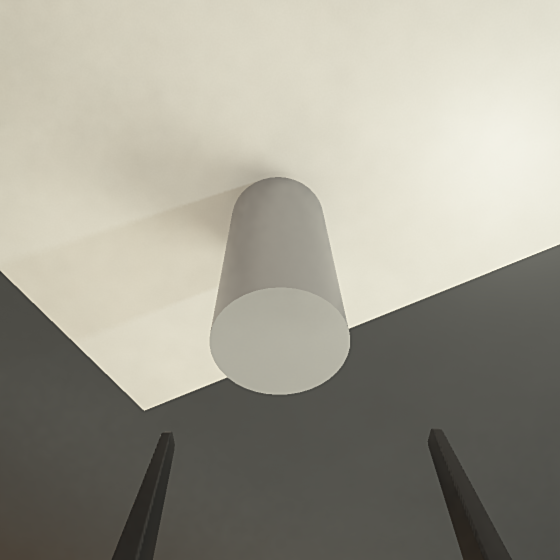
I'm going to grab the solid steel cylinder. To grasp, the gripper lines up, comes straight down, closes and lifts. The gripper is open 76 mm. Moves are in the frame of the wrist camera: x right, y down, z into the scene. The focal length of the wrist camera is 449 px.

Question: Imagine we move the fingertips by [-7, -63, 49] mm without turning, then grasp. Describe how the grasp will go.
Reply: It slips out as the fingers close.
